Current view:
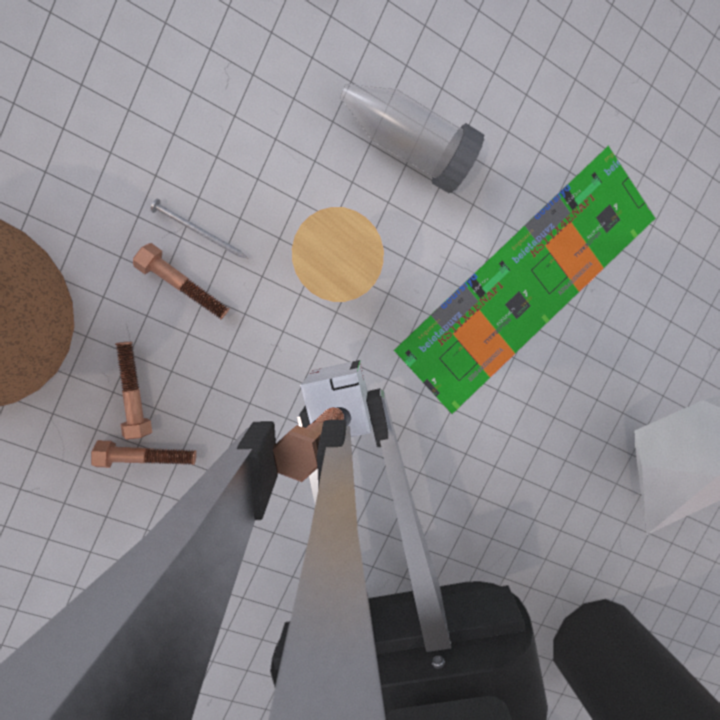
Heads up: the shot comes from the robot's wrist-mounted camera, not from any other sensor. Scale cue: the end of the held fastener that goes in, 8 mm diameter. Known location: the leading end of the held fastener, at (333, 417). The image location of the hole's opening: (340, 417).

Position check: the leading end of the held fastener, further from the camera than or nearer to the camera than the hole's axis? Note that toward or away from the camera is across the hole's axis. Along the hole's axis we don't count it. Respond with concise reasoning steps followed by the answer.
Leading end at (333, 417), hole at (340, 417)
Gap along the axis ≈ 4.3 mm
Pushed straight in, it lands at (335, 413)
Its miss has a component of 2.4 px nearer to the camera
Scale that way ≈ 2.49 px/mm
Offset = 2.4 / 2.49 = 1.0 mm
Answer: Nearer
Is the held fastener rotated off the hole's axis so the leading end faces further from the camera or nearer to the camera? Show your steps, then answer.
Leading end at (333, 417)
30 mm back along its center line: (312, 439)
If it were straight, that would be at (323, 447)
The difference has a component of 4.4 px nearer to the camera
At about 3.09 px/mm, that's 4.4 / 3.09 = 1.4 mm
Its rear end leans asin(1.4 / 30) = 3° that way, so its leading end points further from the camera
Answer: Further
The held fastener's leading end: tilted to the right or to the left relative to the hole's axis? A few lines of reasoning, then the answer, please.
Leading end at (333, 417)
30 mm back along its center line: (312, 439)
If it were straight, that would be at (323, 447)
The difference has a component of 12.6 px to the left
At about 3.28 px/mm, that's 12.6 / 3.28 = 3.8 mm
Its rear end leans asin(3.8 / 30) = 7° that way, so its leading end points to the right
Answer: Right
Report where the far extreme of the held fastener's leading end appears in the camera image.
(330, 426)
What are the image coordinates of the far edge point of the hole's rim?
(336, 428)
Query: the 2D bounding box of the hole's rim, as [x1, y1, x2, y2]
[328, 406, 351, 428]
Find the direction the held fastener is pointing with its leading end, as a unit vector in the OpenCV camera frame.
[0.16, -0.09, 0.98]
